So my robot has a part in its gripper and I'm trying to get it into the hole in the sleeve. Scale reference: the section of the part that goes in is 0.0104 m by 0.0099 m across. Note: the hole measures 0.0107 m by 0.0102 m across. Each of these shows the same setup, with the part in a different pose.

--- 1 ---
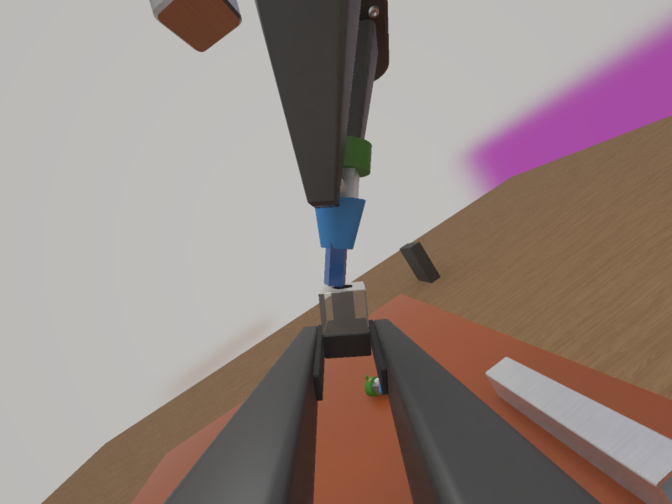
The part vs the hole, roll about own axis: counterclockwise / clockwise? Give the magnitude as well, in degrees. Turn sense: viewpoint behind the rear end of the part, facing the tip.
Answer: 10.2° clockwise
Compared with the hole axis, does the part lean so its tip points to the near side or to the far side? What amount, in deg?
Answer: 0.4° to the far side
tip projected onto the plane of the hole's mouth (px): (335, 286)
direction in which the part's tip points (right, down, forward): [-0.05, 1.00, 0.06]

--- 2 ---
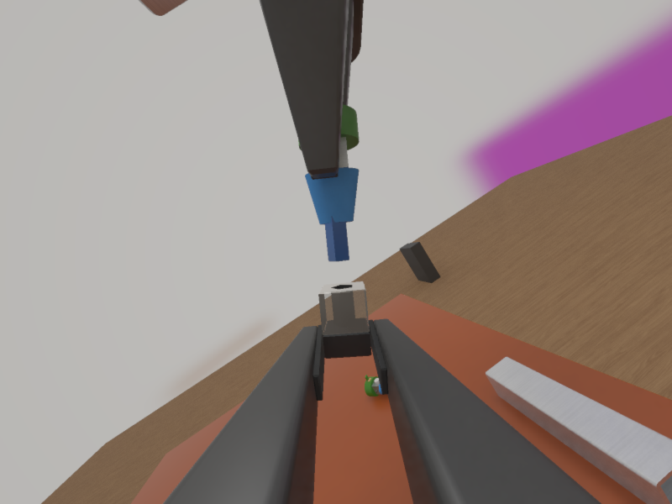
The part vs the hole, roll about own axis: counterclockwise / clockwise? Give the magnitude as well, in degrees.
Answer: 0.0°
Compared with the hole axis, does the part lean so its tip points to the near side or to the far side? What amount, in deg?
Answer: 0.0°
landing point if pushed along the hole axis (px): (342, 286)
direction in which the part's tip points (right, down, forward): [0.10, 0.99, 0.05]

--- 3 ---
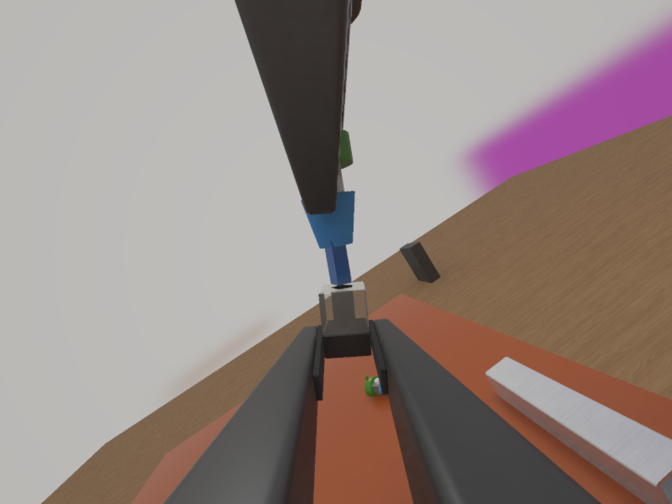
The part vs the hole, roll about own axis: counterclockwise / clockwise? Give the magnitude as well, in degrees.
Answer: 0.0°
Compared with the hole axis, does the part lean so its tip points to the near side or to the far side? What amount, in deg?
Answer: 3.2° to the far side
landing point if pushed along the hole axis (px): (342, 286)
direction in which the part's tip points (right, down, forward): [0.17, 0.98, 0.10]

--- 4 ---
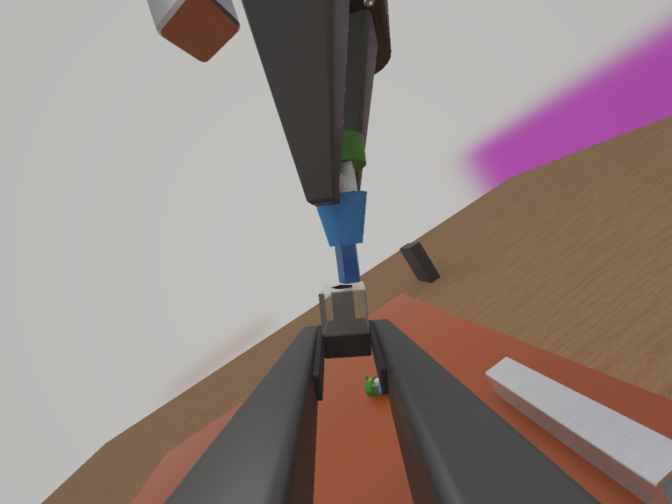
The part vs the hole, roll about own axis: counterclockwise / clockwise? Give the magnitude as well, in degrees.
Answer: 6.3° clockwise
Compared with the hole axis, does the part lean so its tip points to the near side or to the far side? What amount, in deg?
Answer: 1.0° to the near side
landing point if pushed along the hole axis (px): (351, 285)
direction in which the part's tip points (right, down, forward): [0.12, 0.99, 0.03]

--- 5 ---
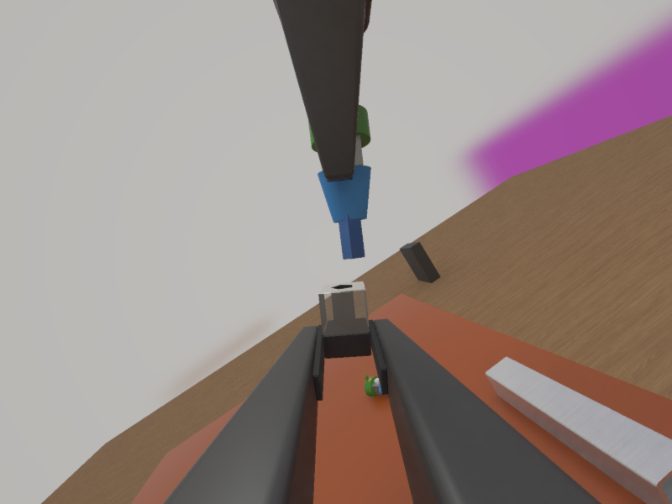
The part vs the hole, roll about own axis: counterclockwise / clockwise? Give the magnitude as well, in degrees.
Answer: 6.3° counterclockwise
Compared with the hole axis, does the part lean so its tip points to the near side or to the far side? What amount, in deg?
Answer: 2.1° to the near side
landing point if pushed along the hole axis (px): (357, 285)
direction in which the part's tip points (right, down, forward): [0.12, 0.99, 0.01]

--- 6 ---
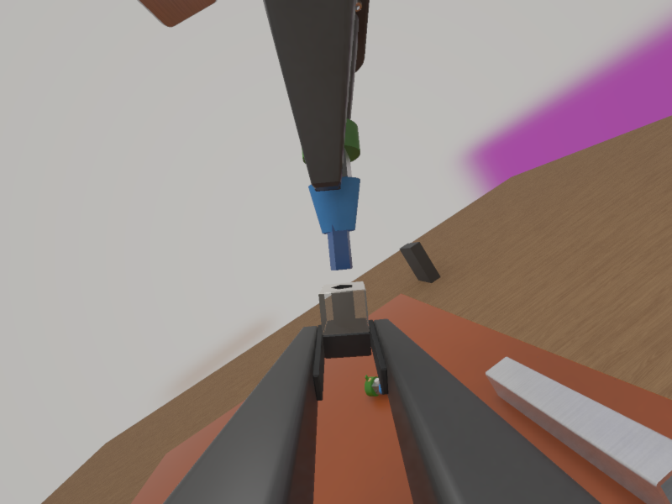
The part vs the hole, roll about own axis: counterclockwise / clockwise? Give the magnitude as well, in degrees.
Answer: 9.1° clockwise
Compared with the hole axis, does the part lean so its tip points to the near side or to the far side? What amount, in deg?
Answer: 5.2° to the near side
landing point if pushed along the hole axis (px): (343, 287)
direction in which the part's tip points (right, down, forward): [0.09, 0.99, -0.04]

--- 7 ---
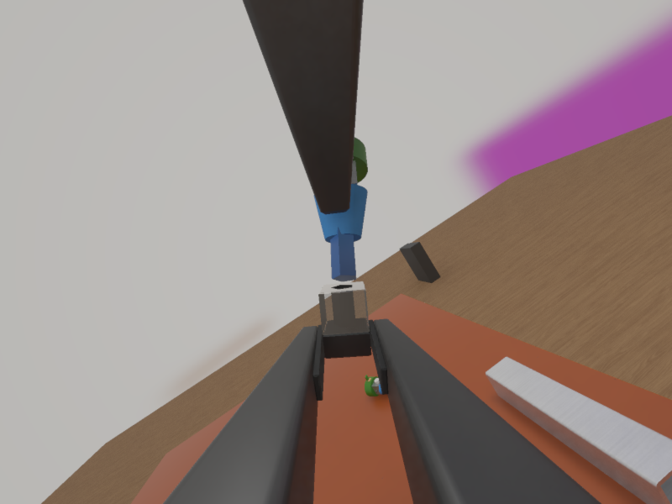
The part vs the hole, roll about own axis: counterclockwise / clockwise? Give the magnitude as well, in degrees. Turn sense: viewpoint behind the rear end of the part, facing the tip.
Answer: 0.0°
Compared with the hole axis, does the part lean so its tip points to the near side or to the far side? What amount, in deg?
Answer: 25.7° to the near side
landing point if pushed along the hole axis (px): (346, 294)
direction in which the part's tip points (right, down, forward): [0.04, 0.92, -0.39]

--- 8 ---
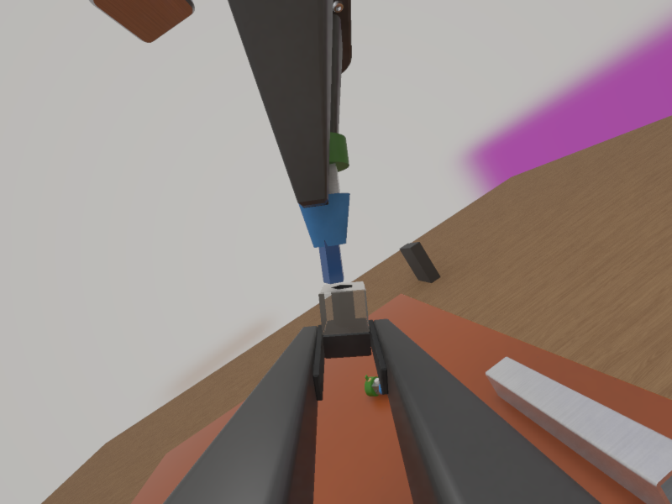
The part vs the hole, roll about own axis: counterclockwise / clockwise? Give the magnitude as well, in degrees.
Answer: 1.3° clockwise
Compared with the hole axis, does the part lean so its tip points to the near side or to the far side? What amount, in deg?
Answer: 1.8° to the far side
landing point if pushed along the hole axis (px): (335, 286)
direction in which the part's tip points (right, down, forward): [0.13, 0.99, 0.08]
